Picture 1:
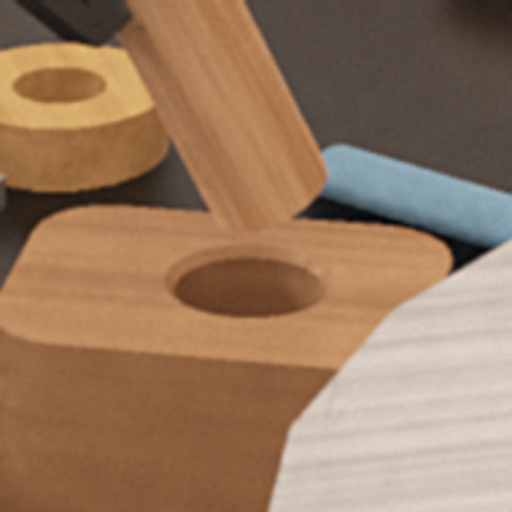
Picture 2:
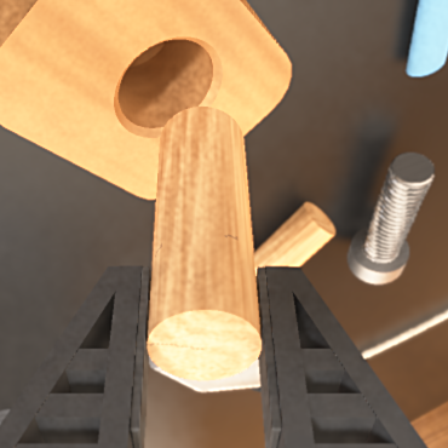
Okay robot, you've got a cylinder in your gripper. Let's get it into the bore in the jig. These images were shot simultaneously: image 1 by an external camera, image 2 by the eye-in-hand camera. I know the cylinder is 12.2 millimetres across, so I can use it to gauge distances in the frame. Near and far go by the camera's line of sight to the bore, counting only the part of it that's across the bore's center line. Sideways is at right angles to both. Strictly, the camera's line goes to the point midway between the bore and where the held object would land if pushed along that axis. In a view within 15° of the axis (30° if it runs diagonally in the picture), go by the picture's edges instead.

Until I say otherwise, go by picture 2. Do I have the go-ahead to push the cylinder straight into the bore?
No. Tilt the cylinder's tail end 17° to the right and 20° further from the camera, pivoting on its leading end. Move the cylinder 2.1 mm nearer to the camera. Then slide it straight in.
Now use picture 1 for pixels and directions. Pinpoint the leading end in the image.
[271, 194]
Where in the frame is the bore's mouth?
[249, 280]
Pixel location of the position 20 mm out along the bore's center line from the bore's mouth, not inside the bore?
[254, 97]
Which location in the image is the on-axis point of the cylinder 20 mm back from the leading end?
[188, 34]
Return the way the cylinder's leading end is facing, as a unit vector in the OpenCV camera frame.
[0.49, 0.70, 0.51]
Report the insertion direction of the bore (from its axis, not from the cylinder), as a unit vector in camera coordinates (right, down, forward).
[0.06, 0.84, 0.54]
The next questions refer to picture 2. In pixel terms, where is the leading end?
[201, 145]
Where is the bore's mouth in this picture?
[169, 91]
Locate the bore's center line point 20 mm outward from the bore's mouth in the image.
[226, 187]
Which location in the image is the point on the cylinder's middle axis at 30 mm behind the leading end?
[203, 298]
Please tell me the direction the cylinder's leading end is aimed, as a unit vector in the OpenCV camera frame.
[0.00, -0.77, 0.63]
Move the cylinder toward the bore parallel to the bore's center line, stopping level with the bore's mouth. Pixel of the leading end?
[174, 100]
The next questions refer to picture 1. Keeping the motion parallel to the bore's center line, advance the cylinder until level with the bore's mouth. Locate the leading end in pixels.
[268, 284]
